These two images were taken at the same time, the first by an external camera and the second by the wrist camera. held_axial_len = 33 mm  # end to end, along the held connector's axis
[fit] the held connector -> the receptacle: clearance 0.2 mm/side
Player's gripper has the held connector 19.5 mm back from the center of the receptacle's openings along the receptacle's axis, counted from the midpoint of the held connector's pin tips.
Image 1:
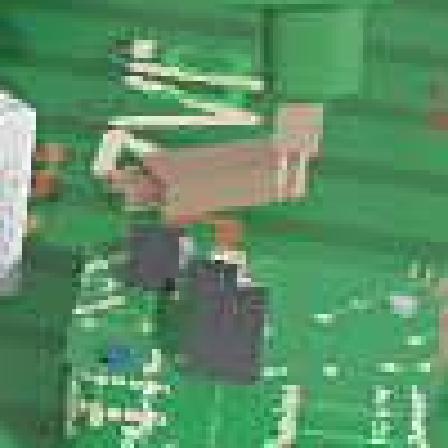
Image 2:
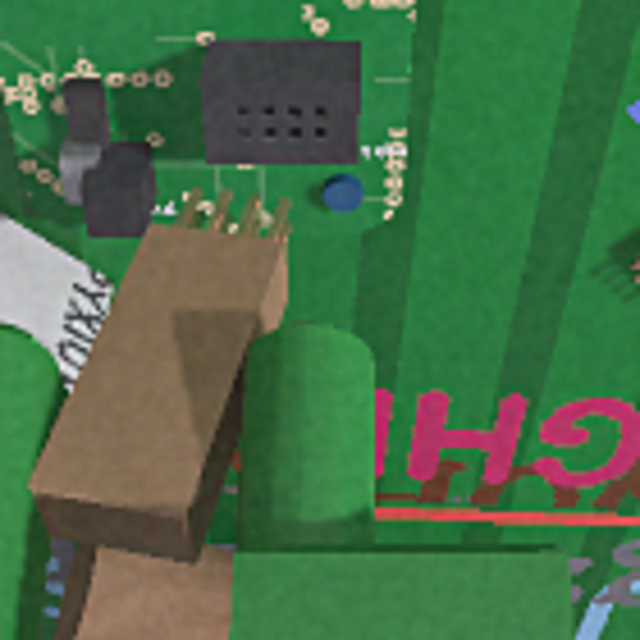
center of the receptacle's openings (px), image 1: (228,309)
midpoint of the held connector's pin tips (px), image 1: (288,187)
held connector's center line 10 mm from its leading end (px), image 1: (298,118)
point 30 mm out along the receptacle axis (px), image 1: (254,121)
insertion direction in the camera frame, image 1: [-0.03, 0.87, 0.50]
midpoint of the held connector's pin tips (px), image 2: (242,207)
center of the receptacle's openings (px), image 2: (281,123)
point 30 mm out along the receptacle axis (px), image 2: (261,346)
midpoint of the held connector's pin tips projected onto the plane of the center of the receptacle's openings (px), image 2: (258,75)
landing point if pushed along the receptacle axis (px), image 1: (271,308)

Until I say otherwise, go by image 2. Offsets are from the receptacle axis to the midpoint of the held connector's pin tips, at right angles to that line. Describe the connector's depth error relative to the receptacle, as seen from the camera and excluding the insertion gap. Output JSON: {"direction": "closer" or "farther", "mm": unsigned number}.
{"direction": "closer", "mm": 5.6}

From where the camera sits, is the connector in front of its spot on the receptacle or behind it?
in front

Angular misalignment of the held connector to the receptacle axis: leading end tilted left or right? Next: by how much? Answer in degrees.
right, 11°

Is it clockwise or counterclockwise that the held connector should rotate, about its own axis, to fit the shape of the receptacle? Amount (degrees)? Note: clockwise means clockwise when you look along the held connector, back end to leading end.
clockwise, 1°

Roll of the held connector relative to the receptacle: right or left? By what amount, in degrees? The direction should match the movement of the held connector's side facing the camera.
left, 1°

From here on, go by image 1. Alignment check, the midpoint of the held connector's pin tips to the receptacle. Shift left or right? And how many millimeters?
left, 5.9 mm
